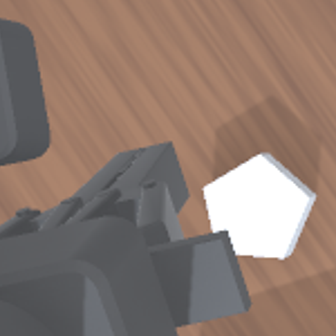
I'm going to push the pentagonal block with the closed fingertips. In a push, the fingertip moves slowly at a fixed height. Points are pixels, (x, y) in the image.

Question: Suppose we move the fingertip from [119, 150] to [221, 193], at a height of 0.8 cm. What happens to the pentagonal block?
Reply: It slides along with almost no turn.
